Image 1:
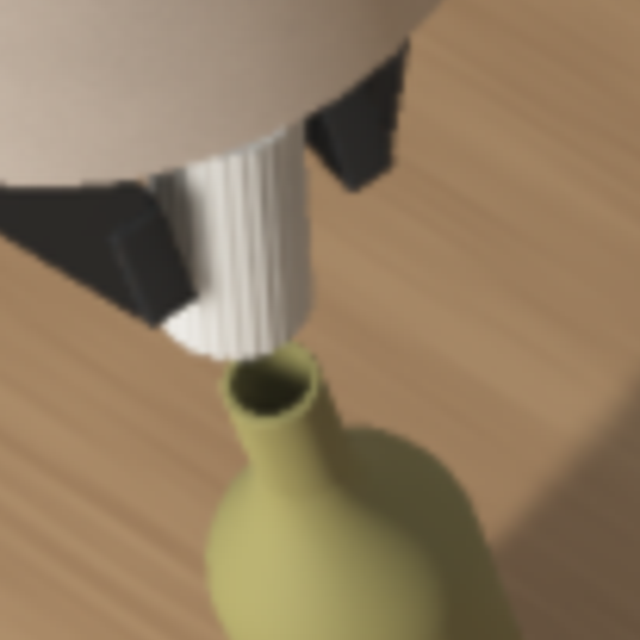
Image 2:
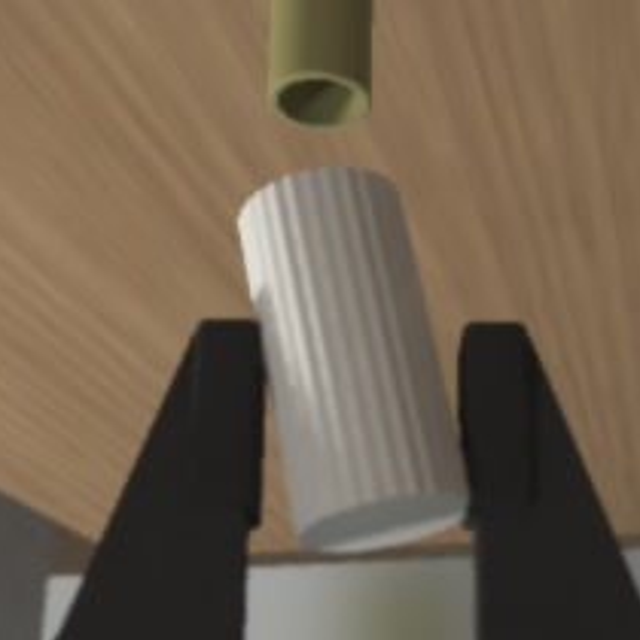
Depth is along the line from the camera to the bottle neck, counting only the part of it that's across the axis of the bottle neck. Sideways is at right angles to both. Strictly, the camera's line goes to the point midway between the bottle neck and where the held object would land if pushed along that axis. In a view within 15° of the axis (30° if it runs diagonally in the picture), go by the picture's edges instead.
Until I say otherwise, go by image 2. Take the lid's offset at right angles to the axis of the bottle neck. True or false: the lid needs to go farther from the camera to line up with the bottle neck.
True

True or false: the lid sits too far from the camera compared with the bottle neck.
False

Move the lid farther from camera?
Yes

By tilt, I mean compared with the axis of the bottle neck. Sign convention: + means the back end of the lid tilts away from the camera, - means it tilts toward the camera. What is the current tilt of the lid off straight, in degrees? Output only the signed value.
-1.7

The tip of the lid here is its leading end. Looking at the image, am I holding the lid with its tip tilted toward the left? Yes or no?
Yes

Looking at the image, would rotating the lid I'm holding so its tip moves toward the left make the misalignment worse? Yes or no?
Yes

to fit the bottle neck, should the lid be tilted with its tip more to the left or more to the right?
right
